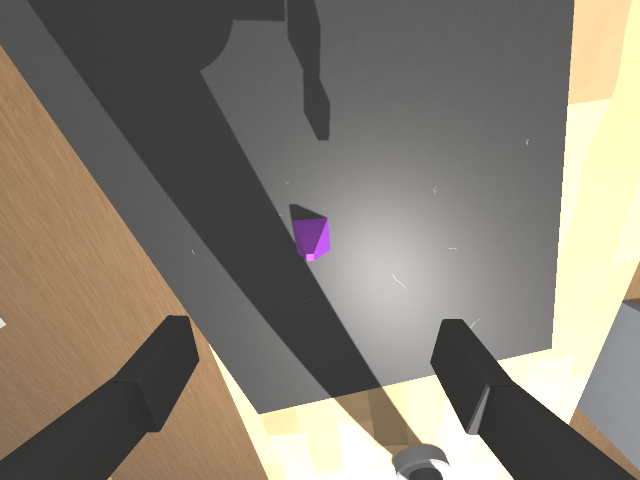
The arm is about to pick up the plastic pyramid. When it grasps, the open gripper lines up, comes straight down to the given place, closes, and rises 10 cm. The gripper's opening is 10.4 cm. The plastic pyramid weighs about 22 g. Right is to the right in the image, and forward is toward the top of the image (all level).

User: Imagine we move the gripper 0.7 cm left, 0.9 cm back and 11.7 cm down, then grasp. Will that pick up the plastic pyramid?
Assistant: Yes
